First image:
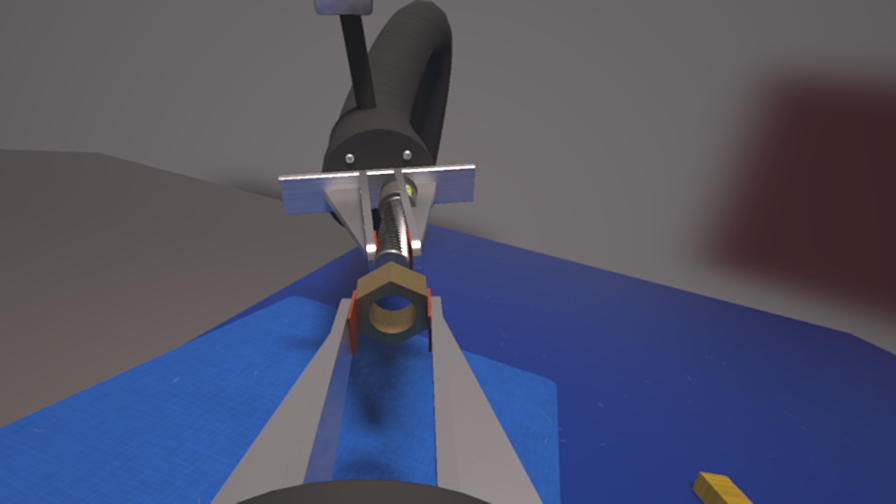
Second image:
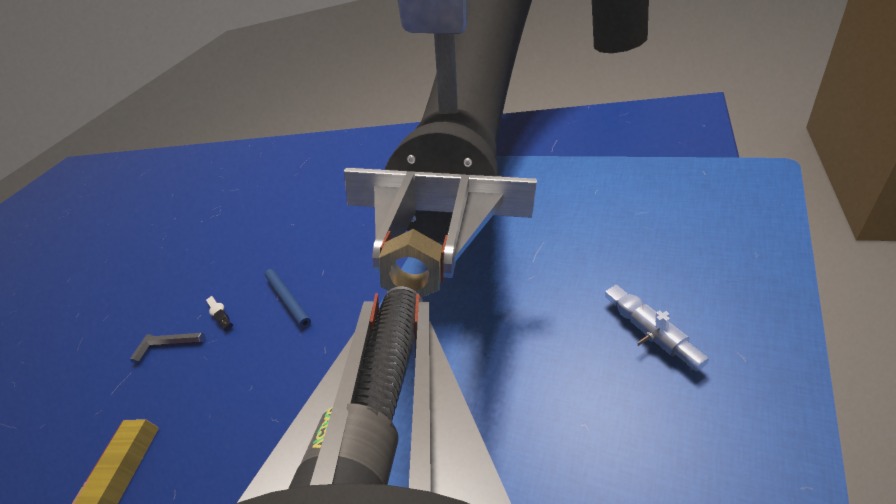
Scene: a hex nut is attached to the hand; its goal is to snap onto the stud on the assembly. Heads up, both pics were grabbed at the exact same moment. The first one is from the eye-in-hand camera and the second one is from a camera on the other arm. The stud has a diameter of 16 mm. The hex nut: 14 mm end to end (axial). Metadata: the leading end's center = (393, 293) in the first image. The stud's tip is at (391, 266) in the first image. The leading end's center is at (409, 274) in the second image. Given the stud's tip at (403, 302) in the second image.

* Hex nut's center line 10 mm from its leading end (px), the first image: (392, 308)
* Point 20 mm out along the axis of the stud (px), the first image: (388, 293)
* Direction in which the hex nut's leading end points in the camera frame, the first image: [-0.08, -0.49, 0.87]
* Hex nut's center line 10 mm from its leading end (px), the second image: (412, 262)
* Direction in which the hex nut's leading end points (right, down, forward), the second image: [-0.08, 0.49, -0.87]
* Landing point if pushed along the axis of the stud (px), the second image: (399, 302)
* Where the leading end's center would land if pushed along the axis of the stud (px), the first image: (395, 266)
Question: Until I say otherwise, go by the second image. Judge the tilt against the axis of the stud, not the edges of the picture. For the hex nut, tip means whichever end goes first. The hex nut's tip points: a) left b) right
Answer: b
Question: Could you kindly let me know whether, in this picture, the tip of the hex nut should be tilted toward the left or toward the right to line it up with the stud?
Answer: The tip should be tilted toward the left.
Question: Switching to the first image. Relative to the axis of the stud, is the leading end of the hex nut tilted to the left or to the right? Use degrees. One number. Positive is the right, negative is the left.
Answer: -2
